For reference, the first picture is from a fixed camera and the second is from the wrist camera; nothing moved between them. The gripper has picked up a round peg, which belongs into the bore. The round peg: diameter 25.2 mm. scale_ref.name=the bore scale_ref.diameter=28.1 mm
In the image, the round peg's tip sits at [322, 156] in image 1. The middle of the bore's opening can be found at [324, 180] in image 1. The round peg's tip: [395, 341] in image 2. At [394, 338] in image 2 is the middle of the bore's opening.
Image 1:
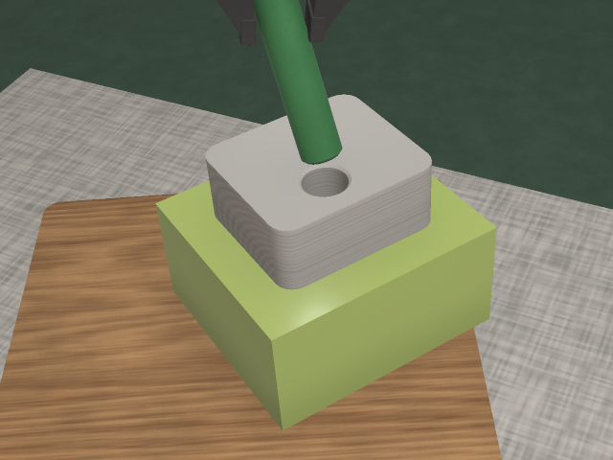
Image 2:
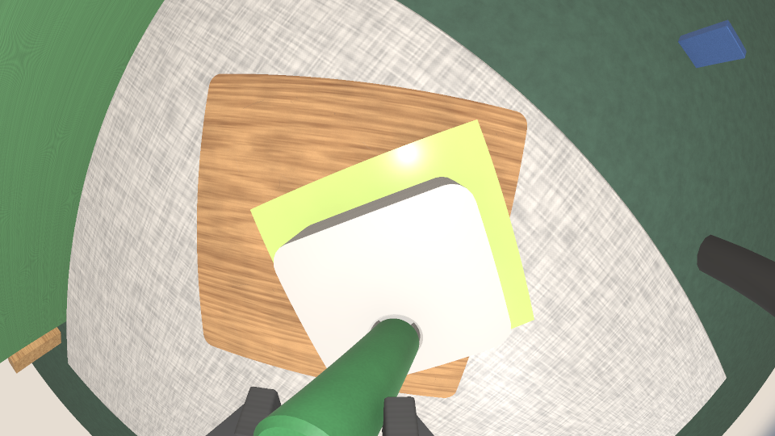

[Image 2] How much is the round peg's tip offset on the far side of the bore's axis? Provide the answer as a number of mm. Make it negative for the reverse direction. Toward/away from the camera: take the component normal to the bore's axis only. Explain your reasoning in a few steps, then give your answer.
Image 2: tip at [395, 341], bore at [394, 338]
Image 1: tip at [322, 156], bore at [324, 180]
Let g be the gap along the axis, d the offset away from image 2's camera, and s the offset to the right in image 2
s ≈ 0.3 mm
In image 2 it looks 1.4 mm out along the axis: 0.55 g + 0.83 d = 1.4
In image 1 it looks 14.0 mm out along the axis: 0.78 g - 0.62 d + 0.07 s = 14.0
Solving: g = 12.6 mm, d = -6.7 mm
So: -6.7
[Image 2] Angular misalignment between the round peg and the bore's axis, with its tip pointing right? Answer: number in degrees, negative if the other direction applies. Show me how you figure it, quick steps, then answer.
Tip at [395, 341]
50 mm back along its center line: [366, 379]
If it were straight, that would be at [389, 411]
The difference has a component of 25.1 px left
At about 2.71 px/mm, that's 25.1 / 2.71 = 9.3 mm
Its rear end leans asin(9.3 / 50) = 11° that way, so its tip points right
So: 11
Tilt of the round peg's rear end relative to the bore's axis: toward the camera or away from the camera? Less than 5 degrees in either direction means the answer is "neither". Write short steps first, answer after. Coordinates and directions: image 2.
Tip at [395, 341]
50 mm back along its center line: [366, 379]
If it were straight, that would be at [389, 411]
The difference has a component of 25.1 px toward the camera
At about 1.84 px/mm, that's 25.1 / 1.84 = 13.6 mm
Its rear end leans asin(13.6 / 50) = 16° that way, so its tip points away from the camera
So: Toward
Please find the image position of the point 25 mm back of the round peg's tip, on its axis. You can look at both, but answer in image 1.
[310, 117]
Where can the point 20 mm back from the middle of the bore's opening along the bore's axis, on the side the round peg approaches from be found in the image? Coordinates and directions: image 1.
[323, 152]
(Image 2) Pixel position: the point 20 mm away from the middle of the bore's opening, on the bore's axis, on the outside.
[393, 359]
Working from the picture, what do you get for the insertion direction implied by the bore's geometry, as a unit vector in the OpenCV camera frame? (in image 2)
[0.06, -0.20, 0.98]
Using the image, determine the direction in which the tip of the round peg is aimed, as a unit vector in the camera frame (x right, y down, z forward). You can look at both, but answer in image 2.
[0.23, 0.09, 0.97]
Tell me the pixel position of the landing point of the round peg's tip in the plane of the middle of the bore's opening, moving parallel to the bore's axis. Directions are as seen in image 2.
[396, 328]
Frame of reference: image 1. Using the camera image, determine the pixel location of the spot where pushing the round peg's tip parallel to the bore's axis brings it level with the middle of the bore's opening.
[323, 173]
